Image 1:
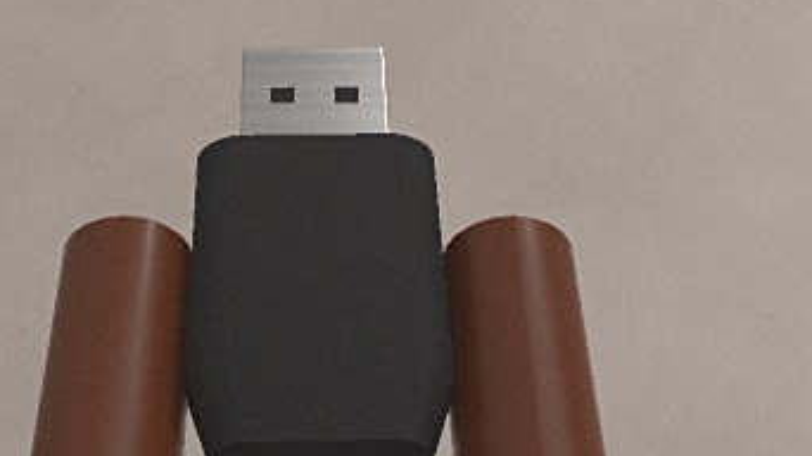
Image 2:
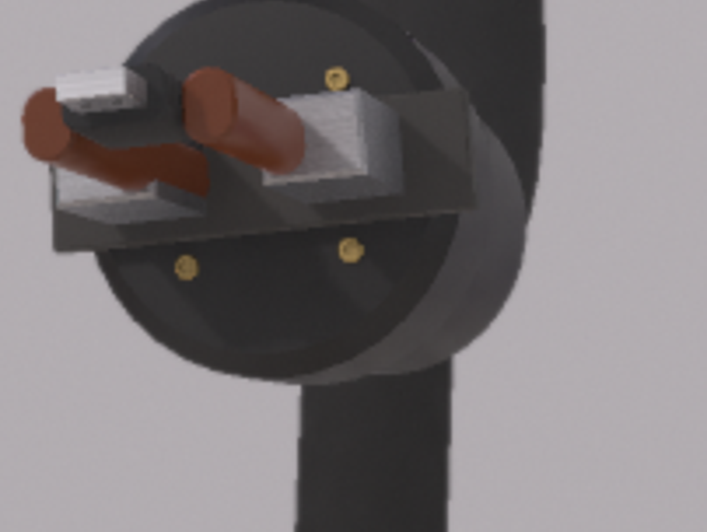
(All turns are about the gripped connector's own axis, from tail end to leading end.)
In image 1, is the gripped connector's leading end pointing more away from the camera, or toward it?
away

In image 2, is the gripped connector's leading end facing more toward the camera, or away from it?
toward
